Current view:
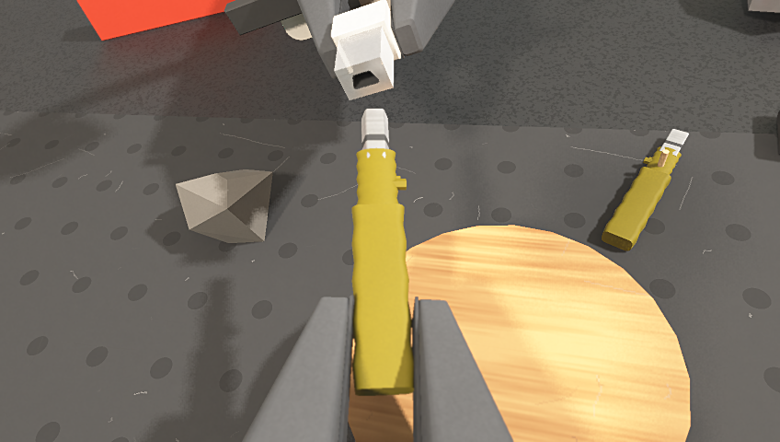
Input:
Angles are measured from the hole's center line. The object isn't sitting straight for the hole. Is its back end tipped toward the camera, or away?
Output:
Away

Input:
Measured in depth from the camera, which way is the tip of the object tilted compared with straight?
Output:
Toward the camera

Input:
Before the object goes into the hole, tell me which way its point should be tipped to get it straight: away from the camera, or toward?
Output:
Away

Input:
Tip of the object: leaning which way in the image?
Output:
Left

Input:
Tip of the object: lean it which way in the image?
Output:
Right

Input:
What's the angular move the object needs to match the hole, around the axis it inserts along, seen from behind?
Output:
21 degrees counterclockwise

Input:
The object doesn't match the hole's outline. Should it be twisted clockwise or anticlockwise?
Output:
anticlockwise

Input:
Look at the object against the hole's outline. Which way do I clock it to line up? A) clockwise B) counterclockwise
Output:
B

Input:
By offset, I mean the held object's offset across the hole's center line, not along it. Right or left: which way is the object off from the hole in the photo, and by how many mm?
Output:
Right, 3.1 mm

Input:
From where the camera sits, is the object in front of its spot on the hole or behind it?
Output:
behind
